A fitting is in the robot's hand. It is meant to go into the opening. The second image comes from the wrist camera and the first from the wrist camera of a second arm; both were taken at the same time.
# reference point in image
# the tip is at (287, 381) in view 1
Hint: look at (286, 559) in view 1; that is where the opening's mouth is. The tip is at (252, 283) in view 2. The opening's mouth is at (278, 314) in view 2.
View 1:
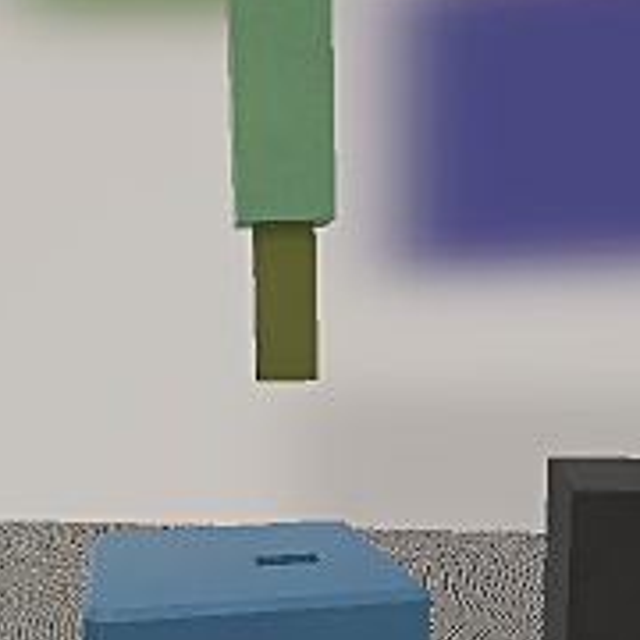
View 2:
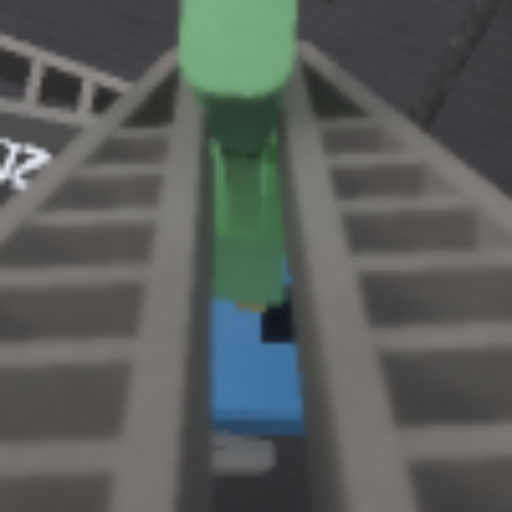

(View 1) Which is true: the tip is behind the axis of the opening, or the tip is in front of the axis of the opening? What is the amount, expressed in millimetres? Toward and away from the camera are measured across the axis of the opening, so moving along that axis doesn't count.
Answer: in front, 2.8 mm

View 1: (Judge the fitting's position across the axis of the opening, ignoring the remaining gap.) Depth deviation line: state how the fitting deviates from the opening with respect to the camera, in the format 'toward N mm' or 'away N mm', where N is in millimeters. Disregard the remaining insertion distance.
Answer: toward 2.8 mm

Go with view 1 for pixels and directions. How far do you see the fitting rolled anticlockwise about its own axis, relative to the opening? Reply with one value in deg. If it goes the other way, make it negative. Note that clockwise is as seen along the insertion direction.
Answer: -4

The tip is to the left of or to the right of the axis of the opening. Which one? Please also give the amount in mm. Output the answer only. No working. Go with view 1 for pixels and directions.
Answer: right, 0.5 mm

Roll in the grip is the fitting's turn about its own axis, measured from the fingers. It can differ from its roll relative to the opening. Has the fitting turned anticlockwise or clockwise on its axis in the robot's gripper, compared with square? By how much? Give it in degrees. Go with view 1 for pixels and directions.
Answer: clockwise, 7°
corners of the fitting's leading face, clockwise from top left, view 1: (256, 381), (313, 379), (318, 380), (259, 383)
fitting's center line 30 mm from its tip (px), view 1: (278, 54)
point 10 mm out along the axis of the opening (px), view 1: (284, 463)
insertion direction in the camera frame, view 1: [0.03, 0.99, 0.14]
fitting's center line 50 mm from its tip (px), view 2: (247, 153)
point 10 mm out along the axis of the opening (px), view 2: (278, 298)
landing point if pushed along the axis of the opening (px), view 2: (253, 313)
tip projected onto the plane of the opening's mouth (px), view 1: (291, 566)
